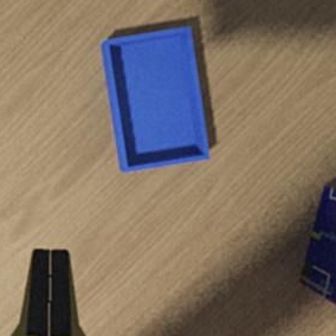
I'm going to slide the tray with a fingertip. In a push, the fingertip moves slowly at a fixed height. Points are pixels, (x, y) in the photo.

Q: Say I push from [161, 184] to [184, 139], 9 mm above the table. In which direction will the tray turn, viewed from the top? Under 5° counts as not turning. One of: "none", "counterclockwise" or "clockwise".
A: counterclockwise
